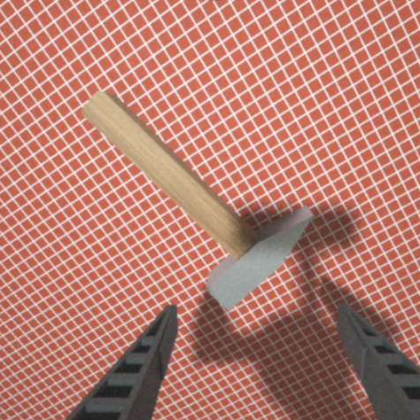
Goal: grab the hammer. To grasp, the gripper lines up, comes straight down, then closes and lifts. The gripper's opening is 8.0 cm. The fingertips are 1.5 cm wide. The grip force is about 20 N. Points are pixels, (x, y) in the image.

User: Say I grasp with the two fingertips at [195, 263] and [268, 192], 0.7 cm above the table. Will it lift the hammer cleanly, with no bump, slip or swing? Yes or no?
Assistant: Yes
